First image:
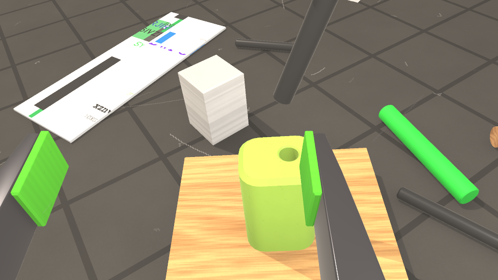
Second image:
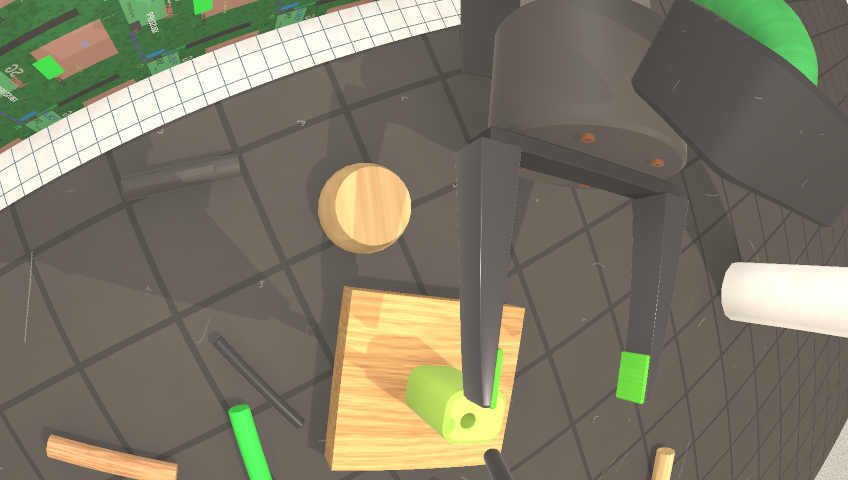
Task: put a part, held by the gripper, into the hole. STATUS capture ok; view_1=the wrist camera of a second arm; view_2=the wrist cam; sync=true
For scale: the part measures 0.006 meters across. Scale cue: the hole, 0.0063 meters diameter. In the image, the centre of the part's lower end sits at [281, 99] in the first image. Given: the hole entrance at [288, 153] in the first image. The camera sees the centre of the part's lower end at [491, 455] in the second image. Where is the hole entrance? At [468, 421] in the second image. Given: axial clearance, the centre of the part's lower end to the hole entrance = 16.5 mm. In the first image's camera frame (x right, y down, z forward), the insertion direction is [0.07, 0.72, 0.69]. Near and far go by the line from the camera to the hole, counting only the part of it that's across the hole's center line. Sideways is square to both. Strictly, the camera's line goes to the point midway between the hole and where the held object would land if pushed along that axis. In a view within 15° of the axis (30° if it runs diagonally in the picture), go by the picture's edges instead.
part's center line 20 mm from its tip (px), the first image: [306, 42]
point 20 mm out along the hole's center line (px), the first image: [288, 104]
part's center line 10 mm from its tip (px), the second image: [497, 467]
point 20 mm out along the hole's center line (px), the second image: [496, 441]
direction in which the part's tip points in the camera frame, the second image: [-0.04, 0.03, 1.00]
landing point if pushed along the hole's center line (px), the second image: [469, 438]
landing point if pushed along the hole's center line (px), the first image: [282, 138]
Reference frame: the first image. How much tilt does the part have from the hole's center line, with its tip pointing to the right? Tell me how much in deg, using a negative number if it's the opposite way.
-20
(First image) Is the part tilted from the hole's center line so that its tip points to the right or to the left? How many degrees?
20 degrees left
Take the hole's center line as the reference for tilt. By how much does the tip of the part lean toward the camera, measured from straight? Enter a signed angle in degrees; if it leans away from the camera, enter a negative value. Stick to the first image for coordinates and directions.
2°
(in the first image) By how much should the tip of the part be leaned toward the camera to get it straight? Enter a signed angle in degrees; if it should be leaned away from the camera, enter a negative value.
-2°
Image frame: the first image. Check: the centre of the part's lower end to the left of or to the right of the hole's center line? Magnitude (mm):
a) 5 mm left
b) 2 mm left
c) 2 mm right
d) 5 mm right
b
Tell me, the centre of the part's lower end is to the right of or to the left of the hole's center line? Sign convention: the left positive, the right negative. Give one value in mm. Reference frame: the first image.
2
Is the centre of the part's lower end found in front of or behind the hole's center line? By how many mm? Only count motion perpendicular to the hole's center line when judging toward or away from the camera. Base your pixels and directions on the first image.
7 mm behind
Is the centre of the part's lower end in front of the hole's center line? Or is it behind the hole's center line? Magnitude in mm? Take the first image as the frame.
7 mm behind
